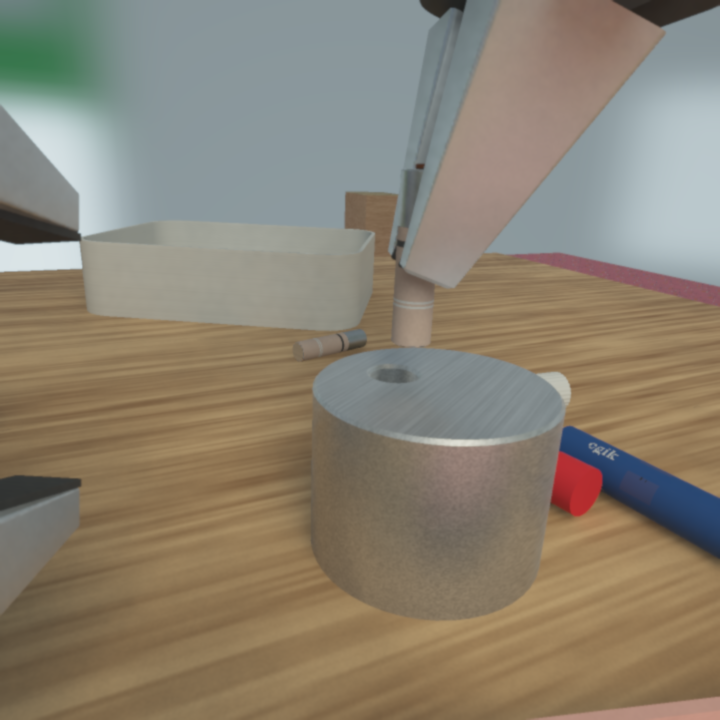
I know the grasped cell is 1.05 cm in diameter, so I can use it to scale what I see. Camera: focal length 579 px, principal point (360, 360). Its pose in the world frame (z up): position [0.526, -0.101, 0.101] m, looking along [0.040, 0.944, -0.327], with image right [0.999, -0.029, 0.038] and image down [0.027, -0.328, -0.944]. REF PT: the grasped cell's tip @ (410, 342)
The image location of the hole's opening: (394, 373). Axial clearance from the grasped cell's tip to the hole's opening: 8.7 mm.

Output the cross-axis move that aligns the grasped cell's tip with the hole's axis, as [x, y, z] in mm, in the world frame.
[-4.0, -0.5, 0.0]

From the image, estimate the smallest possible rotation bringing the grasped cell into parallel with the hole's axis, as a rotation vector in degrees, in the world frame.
[0, 0, 0]

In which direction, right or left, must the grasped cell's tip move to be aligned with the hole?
Left

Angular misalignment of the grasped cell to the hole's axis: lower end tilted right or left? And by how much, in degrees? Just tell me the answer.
0°

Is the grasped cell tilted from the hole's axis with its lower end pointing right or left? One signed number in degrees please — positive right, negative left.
0

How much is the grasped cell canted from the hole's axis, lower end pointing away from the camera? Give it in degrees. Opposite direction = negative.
0

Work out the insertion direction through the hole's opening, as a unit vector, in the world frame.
[0.00, 0.00, -1.00]

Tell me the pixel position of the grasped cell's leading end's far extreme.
(410, 337)

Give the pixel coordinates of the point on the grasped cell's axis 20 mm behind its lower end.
(415, 267)

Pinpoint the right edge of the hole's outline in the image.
(418, 374)

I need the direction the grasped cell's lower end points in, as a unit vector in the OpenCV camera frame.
[-0.04, 0.94, 0.33]

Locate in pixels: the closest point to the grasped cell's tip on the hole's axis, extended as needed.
(395, 342)

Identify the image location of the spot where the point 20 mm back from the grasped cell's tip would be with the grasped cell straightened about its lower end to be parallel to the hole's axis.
(415, 267)

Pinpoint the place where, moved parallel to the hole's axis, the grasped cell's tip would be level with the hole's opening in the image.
(408, 372)
